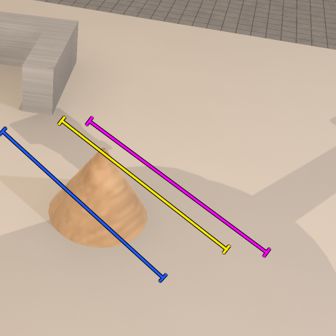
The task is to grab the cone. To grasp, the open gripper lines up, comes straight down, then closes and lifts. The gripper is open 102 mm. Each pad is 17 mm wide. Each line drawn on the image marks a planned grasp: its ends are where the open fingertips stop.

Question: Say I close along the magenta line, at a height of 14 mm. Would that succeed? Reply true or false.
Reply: false
